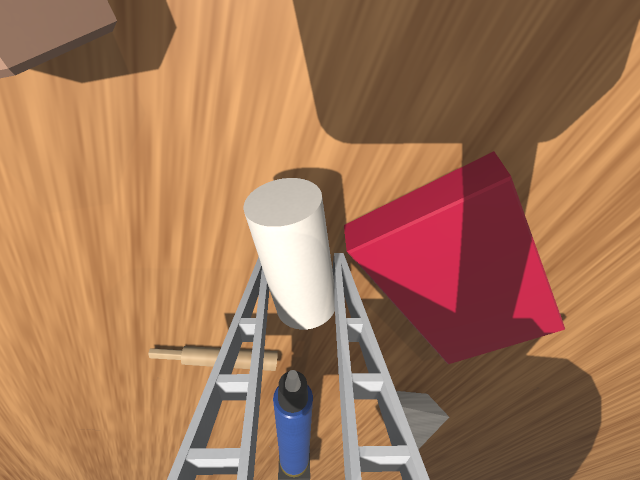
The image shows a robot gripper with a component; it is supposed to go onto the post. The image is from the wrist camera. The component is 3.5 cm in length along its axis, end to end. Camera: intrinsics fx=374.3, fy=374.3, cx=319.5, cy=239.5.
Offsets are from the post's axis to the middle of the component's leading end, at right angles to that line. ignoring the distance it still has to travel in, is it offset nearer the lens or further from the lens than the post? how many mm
nearer the lens, 3 mm
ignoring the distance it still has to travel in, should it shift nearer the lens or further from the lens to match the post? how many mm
further from the lens, 3 mm
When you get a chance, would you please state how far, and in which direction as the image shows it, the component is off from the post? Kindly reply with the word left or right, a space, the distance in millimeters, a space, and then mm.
right 4 mm
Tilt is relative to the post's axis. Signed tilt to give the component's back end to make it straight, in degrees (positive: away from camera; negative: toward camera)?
-2°
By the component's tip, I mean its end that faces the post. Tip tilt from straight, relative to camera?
2° toward the camera.
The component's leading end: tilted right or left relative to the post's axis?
right
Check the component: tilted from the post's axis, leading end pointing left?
no
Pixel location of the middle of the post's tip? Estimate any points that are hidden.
(292, 374)
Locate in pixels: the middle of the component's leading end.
(306, 304)
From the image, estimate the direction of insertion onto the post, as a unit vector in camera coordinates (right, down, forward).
[-0.04, 0.71, 0.70]
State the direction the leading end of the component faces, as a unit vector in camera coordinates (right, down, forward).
[0.12, 0.73, 0.68]
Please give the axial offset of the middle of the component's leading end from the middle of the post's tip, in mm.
47
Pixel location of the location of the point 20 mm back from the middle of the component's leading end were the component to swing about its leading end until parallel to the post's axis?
(308, 253)
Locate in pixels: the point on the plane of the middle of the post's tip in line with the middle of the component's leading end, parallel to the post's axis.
(304, 381)
